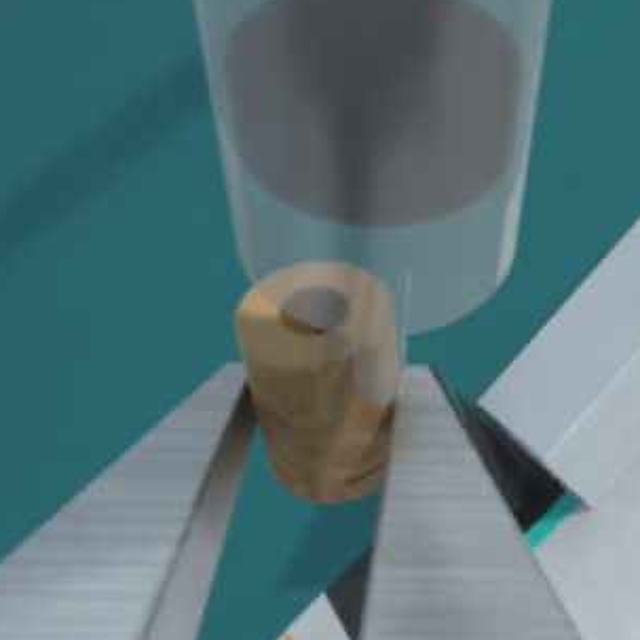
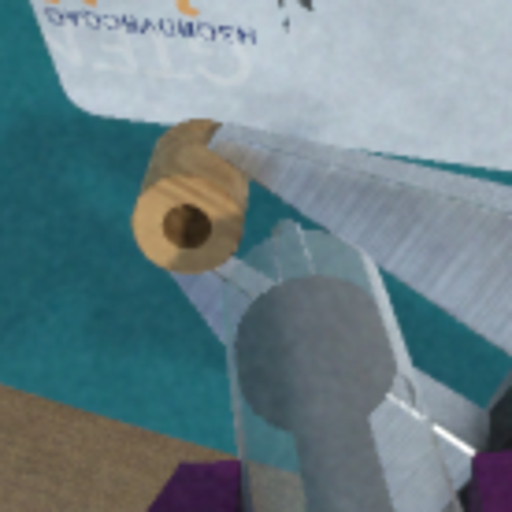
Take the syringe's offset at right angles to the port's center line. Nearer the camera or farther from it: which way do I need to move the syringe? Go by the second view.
Farther from it.
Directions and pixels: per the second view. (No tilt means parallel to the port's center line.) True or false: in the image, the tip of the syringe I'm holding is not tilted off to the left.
False
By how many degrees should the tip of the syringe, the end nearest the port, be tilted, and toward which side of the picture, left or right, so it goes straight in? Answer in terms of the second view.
7° to the right
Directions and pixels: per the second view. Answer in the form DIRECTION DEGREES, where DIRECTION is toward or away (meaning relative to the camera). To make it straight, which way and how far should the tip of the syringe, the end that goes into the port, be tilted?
toward 2
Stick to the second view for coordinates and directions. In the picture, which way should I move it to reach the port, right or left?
left
